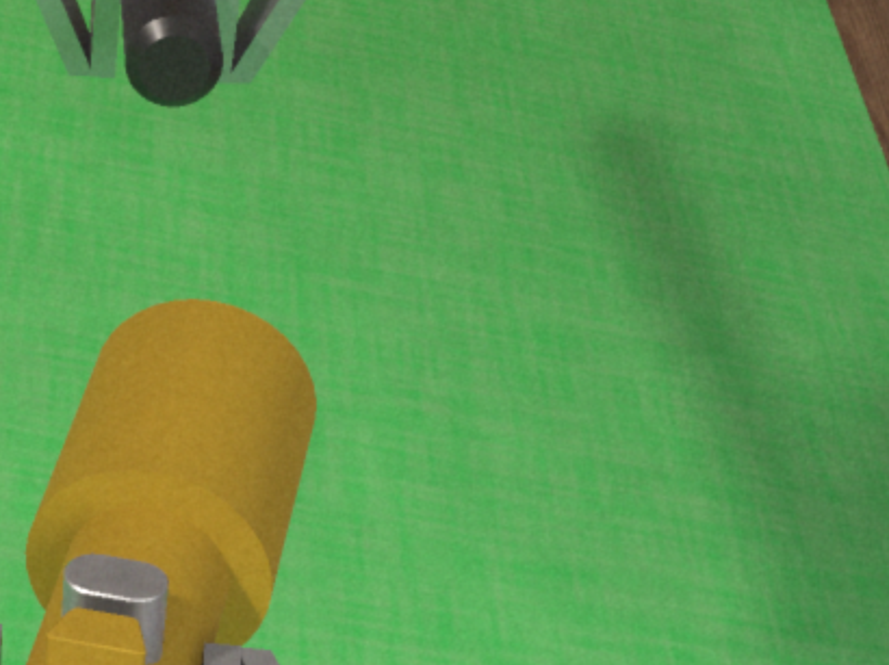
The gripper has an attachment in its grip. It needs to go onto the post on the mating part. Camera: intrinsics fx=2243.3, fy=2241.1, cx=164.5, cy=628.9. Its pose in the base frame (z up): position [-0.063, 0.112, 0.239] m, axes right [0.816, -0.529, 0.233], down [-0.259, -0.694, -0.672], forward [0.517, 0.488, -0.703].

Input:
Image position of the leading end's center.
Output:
(204, 395)
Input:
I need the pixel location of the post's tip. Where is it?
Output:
(174, 68)
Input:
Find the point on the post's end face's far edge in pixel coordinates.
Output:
(178, 100)
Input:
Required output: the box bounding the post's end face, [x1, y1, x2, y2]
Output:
[139, 35, 210, 100]
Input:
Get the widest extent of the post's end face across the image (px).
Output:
71 px
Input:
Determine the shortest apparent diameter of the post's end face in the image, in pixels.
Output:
65 px
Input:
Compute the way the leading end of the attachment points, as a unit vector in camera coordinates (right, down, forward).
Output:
[0.19, -0.63, 0.76]
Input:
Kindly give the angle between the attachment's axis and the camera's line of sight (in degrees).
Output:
35 degrees
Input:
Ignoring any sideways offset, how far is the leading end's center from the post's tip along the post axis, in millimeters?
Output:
30 mm
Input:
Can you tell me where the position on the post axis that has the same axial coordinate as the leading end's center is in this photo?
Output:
(197, 295)
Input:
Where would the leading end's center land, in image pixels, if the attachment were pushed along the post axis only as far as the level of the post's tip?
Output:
(181, 161)
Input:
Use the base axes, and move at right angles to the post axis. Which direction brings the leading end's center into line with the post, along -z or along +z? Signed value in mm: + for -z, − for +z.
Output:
-7
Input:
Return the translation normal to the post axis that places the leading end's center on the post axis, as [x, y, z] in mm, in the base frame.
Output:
[-1.5, 1.8, 7.1]
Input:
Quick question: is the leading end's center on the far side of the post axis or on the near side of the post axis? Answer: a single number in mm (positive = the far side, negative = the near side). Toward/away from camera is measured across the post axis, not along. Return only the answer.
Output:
+7
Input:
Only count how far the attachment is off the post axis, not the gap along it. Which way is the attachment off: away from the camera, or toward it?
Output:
away
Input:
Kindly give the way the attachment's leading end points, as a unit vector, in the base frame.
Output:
[0.71, 0.70, -0.07]
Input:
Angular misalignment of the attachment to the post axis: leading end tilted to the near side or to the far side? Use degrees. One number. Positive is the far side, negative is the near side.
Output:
+2
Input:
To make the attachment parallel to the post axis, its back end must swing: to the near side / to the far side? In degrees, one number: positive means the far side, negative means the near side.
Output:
+2
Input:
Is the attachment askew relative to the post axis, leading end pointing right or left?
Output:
Right
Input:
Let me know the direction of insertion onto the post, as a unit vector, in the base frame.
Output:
[0.52, 0.84, -0.11]
